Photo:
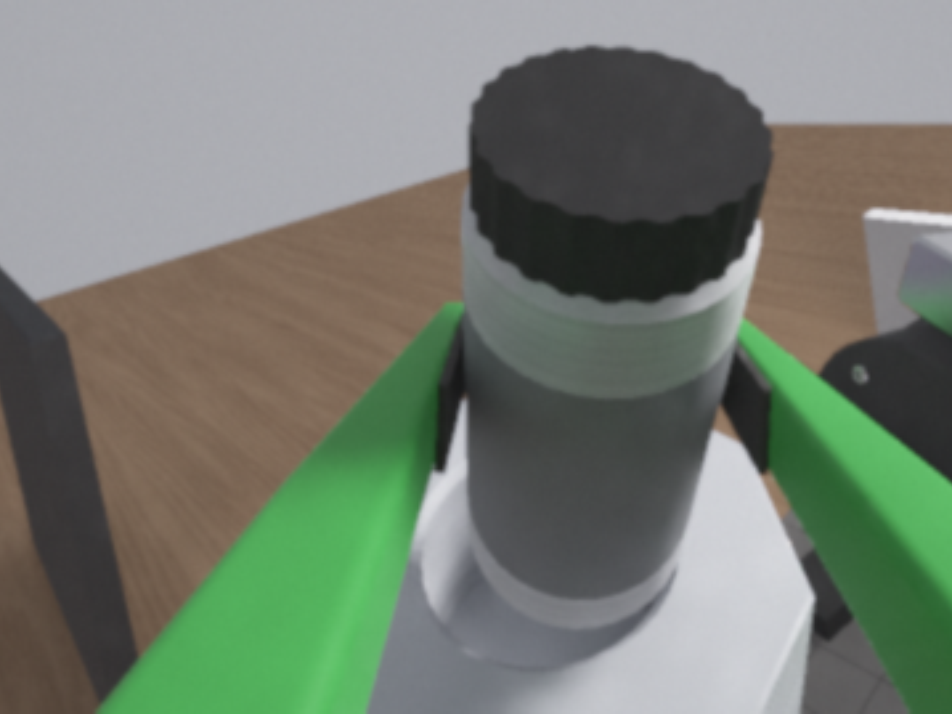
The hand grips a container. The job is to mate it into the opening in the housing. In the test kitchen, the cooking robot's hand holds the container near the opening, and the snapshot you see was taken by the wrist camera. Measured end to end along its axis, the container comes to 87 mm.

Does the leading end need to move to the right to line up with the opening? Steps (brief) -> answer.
Leading end at x=577, y=510, opening at x=547, y=531
Gap along the axis ≈ 11.2 mm
Pushed straight in, it lands at x=576, y=557
Its miss has a component of 29.7 px to the right
Scale that way ≈ 5.25 px/mm
Offset = 29.7 / 5.25 = 5.7 mm
Final answer: no
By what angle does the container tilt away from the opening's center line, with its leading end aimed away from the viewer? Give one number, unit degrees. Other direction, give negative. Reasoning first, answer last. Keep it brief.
Leading end at x=577, y=510
50 mm back along its center line: x=598, y=323
If it were straight, that would be at x=577, y=270
The difference has a component of 44.6 px toward the viewer
At about 3.71 px/mm, that's 44.6 / 3.71 = 12.0 mm
Its tail end leans asin(12.0 / 50) = 14° that way, so its leading end points away from the viewer
Final answer: +14
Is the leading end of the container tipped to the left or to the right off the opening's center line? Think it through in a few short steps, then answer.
Leading end at x=577, y=510
50 mm back along its center line: x=598, y=323
If it were straight, that would be at x=577, y=270
The difference has a component of 17.9 px to the right
At about 6.41 px/mm, that's 17.9 / 6.41 = 2.8 mm
Its tail end leans asin(2.8 / 50) = 3° that way, so its leading end points to the left
Final answer: left
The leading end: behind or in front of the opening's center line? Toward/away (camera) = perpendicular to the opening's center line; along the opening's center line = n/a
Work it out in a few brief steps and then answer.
Leading end at x=577, y=510, opening at x=547, y=531
Gap along the axis ≈ 11.2 mm
Pushed straight in, it lands at x=576, y=557
Its miss has a component of 26.9 px toward the viewer
Scale that way ≈ 4.67 px/mm
Offset = 26.9 / 4.67 = 5.8 mm
Final answer: in front
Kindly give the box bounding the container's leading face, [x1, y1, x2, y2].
[479, 422, 672, 620]
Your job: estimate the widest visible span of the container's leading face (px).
198
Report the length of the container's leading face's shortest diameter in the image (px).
192
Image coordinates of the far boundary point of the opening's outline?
x=548, y=439
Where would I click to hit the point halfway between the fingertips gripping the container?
x=589, y=335
